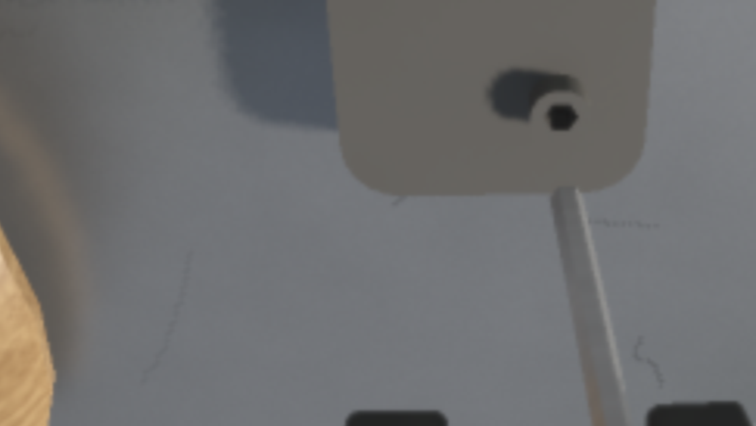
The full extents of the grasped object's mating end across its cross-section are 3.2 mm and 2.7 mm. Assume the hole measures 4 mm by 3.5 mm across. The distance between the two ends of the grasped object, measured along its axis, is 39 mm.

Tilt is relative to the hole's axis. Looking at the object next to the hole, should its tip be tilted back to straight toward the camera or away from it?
Its tip should be tilted back away from the camera.
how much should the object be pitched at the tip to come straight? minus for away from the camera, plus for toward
-4°
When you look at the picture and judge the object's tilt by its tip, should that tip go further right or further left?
The tip should go further right.
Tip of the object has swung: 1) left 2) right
1
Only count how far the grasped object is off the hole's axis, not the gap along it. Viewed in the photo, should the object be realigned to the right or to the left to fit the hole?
Right
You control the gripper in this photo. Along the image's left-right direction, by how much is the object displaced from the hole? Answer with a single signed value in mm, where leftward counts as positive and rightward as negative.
+1 mm
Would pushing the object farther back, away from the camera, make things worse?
No
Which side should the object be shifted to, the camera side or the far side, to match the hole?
The far side, 4 mm.
